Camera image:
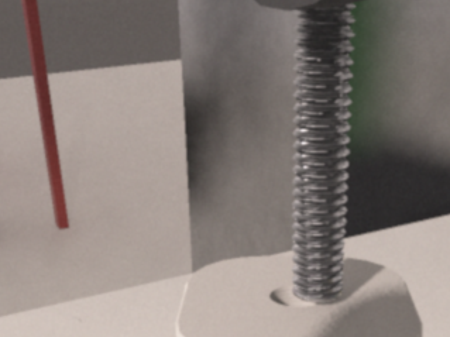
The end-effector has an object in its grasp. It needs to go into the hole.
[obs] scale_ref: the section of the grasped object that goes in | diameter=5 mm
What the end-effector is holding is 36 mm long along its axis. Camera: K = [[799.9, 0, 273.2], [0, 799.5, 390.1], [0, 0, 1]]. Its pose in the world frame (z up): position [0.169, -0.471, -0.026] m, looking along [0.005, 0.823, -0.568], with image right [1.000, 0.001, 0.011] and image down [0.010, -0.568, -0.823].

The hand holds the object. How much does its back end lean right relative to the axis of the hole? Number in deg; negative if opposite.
0
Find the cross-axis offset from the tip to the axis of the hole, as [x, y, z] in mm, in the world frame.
[-1.8, 1.3, -0.2]
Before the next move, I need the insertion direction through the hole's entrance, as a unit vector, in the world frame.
[0.01, -0.11, -0.99]
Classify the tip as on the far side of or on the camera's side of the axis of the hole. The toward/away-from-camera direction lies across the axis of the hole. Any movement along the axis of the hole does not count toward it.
camera's side
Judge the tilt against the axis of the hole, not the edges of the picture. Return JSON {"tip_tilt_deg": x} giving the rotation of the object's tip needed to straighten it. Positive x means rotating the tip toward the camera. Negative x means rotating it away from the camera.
{"tip_tilt_deg": 3}
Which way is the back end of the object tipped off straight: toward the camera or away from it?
The back end is tipped toward the camera.
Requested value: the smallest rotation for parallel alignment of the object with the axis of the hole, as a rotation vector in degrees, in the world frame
[-3, 0, 0]
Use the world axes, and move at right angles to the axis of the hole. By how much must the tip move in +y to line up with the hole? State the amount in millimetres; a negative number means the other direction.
+1
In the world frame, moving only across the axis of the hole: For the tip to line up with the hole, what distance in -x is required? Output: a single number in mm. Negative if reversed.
+2
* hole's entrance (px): (298, 295)
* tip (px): (317, 292)
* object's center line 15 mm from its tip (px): (321, 133)
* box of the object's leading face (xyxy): [292, 282, 342, 303]
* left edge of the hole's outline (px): (269, 295)
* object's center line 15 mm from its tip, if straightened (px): (321, 132)
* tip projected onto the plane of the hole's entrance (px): (316, 300)
